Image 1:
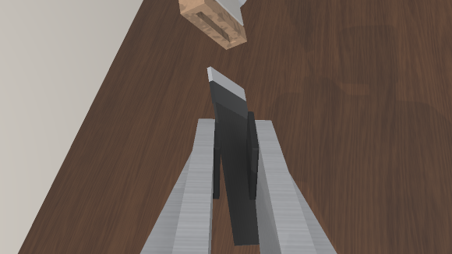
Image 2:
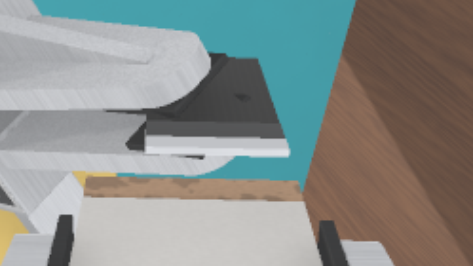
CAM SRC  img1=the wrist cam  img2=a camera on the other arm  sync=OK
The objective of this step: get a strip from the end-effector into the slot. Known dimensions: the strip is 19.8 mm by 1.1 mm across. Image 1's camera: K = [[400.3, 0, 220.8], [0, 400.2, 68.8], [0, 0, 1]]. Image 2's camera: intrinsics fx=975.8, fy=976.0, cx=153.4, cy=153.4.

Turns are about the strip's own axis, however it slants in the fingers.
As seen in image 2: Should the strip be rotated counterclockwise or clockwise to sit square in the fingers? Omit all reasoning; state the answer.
counterclockwise
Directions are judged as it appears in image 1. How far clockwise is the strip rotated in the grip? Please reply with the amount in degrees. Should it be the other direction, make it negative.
-29.7
